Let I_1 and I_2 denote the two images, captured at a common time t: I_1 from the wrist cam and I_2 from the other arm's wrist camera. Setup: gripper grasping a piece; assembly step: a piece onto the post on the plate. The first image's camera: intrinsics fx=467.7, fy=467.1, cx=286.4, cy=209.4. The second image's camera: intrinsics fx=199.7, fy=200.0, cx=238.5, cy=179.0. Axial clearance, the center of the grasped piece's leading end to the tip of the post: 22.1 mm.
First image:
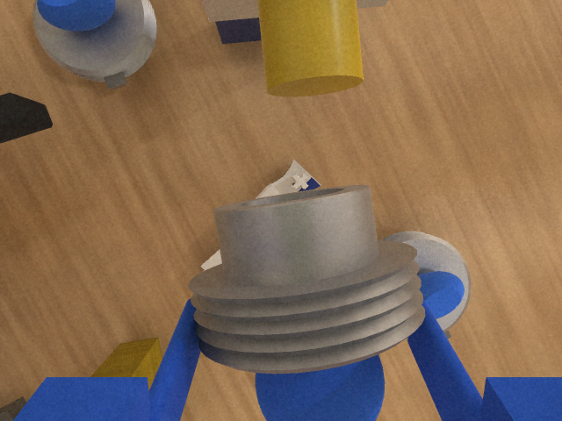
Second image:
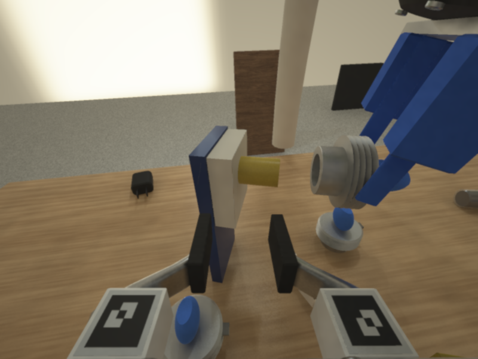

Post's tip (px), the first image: (314, 87)
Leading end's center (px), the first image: (291, 196)
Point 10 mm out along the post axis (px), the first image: (319, 134)
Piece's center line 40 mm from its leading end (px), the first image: (321, 392)
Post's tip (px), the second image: (279, 173)
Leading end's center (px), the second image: (315, 170)
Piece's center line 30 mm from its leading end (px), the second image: (366, 173)
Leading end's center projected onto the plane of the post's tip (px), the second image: (279, 167)
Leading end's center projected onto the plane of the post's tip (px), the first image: (279, 81)
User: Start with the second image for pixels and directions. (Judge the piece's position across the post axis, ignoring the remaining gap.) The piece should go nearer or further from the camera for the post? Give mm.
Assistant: Further, 11 mm.
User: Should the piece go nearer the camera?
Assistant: No
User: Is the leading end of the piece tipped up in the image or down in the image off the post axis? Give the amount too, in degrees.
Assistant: Down, 1°
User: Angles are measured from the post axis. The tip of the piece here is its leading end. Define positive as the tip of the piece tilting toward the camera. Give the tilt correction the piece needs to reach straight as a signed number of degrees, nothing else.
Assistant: -3
